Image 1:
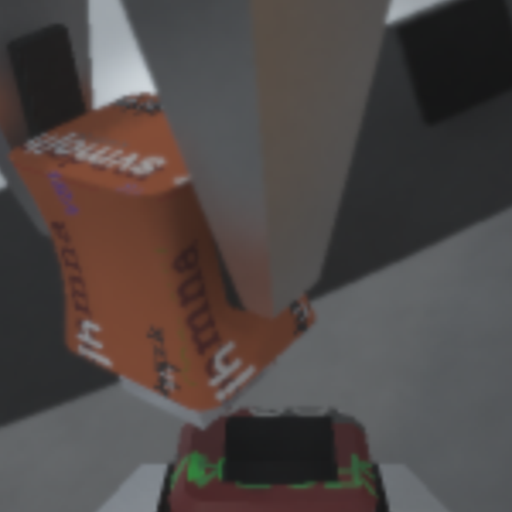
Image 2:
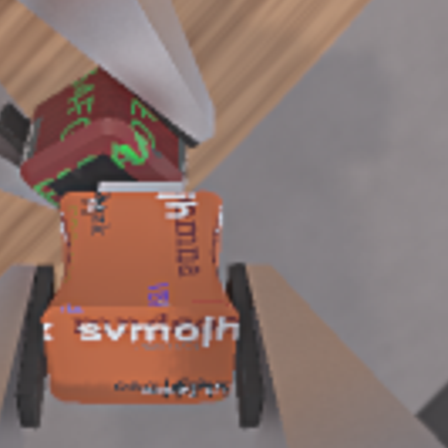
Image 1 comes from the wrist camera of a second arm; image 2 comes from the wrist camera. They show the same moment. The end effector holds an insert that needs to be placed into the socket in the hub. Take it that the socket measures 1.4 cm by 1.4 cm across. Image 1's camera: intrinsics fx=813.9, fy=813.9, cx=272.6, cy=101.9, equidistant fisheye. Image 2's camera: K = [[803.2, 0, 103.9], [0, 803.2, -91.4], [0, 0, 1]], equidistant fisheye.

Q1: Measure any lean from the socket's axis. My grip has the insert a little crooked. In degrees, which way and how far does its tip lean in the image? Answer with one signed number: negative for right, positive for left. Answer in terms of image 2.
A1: 2°

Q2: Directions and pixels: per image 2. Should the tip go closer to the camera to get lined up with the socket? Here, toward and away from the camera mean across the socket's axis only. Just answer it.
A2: no

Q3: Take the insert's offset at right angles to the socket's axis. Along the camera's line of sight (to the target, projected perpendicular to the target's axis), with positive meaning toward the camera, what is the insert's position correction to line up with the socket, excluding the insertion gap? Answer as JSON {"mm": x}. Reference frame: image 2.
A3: {"mm": -6.2}

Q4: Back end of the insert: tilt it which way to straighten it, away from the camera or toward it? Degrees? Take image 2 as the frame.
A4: Away from the camera, 10°

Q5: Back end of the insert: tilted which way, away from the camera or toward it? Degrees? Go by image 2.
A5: Toward the camera, 10°
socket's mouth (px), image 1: [279, 448]
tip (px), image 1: [200, 380]
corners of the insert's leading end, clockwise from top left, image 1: [128, 391], [198, 338], [274, 367], [203, 429]
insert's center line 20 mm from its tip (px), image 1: [165, 238]
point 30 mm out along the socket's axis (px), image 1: [280, 231]
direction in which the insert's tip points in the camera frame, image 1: [0.15, 0.93, 0.34]
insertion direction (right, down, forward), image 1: [0.00, 0.97, 0.24]
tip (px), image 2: [141, 213]
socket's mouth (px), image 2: [100, 191]
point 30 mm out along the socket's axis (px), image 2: [83, 329]
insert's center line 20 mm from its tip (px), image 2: [140, 296]
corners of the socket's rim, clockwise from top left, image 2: [45, 184], [104, 152], [156, 196], [97, 226]
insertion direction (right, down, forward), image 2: [0.08, -0.45, 0.89]
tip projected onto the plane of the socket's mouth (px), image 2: [144, 170]
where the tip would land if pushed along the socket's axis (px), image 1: [204, 445]
